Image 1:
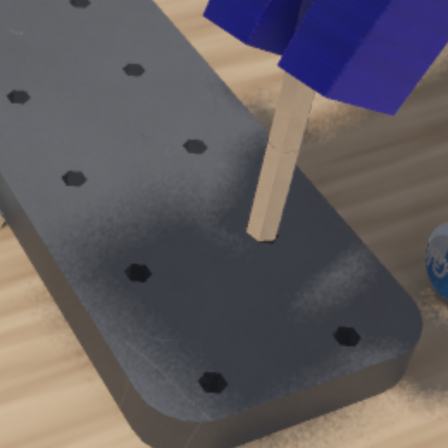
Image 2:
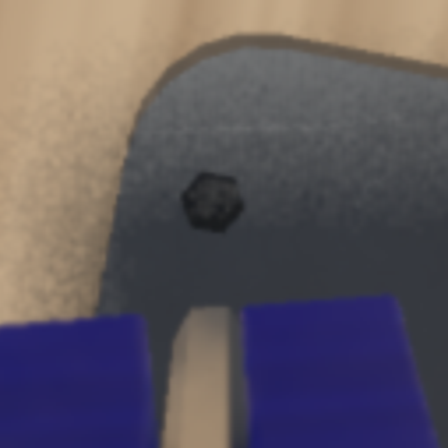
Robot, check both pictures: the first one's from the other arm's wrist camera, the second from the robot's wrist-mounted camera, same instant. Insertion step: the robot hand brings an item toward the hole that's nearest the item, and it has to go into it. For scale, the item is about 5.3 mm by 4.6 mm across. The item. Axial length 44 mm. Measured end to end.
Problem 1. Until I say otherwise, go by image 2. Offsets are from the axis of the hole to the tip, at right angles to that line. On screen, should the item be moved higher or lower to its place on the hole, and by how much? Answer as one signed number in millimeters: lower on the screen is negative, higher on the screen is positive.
+2.9 mm
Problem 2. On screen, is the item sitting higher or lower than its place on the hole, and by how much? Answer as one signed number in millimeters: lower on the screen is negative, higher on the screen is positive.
-2.9 mm
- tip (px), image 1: (262, 231)
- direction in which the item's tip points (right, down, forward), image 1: [-0.07, 0.60, 0.80]
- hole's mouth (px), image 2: (212, 202)
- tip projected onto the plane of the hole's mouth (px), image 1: (226, 377)
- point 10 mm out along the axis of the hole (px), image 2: (214, 225)
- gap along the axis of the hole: 36.6 mm
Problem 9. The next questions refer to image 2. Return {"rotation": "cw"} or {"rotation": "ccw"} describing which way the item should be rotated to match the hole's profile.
{"rotation": "cw"}
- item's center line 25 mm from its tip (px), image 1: (295, 102)
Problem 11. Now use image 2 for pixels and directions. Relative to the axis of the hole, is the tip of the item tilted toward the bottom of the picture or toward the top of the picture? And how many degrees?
down, 1°
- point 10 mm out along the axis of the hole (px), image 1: (221, 346)
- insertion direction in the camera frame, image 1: [-0.06, 0.62, 0.78]
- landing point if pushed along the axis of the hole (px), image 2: (205, 235)
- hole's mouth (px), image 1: (212, 382)
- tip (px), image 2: (211, 338)
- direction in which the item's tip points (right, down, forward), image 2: [0.05, -0.27, 0.96]
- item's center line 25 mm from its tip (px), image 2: (208, 433)
